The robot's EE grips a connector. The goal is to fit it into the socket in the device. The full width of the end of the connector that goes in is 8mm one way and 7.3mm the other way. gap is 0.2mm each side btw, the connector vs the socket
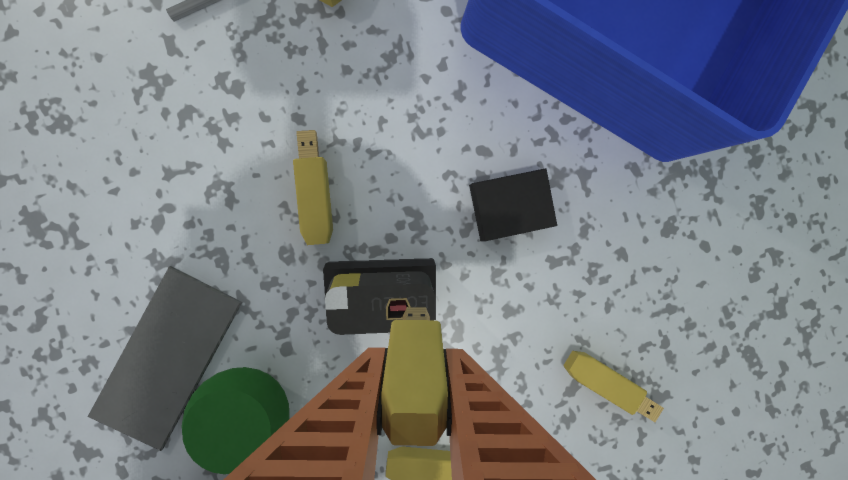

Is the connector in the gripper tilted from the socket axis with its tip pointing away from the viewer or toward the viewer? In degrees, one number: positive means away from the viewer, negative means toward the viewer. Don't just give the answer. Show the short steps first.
If it were straight, the connector would be seen about 25° from end-on
It's seen about 25° from end-on
Its rear end leans 25 - 25 = 0°
=> 0

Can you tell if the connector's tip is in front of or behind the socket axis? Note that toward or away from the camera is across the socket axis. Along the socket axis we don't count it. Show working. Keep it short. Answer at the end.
Tip at (416, 318), socket at (398, 309)
Gap along the axis ≈ 42.4 mm
Pushed straight in, it lands at (409, 271)
Its miss has a component of 35.8 px toward the viewer
Scale that way ≈ 2.38 px/mm
Offset = 35.8 / 2.38 = 15.0 mm
=> in front

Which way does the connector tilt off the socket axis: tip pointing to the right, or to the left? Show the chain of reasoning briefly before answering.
Tip at (416, 318)
30 mm back along its center line: (415, 373)
If it were straight, that would be at (424, 373)
The difference has a component of 9.1 px to the left
At about 4.33 px/mm, that's 9.1 / 4.33 = 2.1 mm
Its rear end leans asin(2.1 / 30) = 4° that way, so its tip points to the right
=> right
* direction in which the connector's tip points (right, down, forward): [-0.01, -0.27, 0.96]
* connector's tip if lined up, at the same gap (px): (401, 365)
